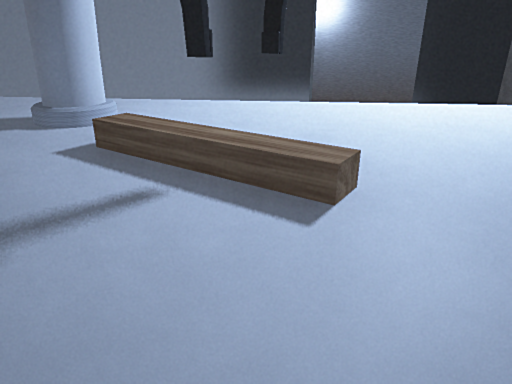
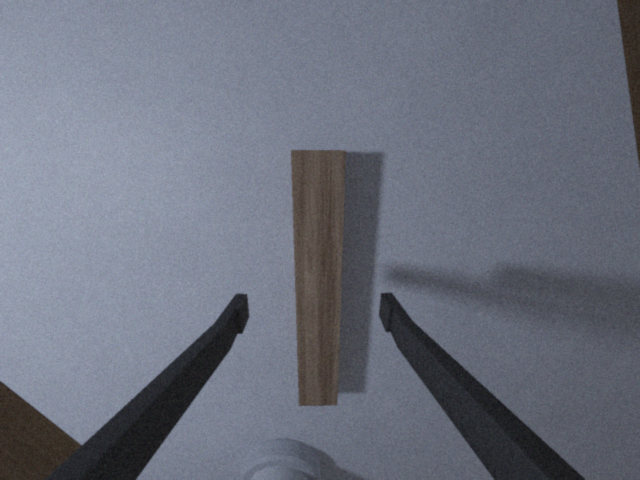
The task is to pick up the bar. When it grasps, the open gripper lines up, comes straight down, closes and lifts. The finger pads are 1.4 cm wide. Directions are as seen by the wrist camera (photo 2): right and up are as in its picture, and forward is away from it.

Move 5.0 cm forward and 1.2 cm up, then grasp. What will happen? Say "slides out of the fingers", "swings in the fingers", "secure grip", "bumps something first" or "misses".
misses

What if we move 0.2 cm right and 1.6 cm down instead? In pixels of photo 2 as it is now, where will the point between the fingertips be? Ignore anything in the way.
(317, 335)

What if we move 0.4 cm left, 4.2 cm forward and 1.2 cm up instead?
(310, 272)

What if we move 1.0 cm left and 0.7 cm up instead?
(296, 291)
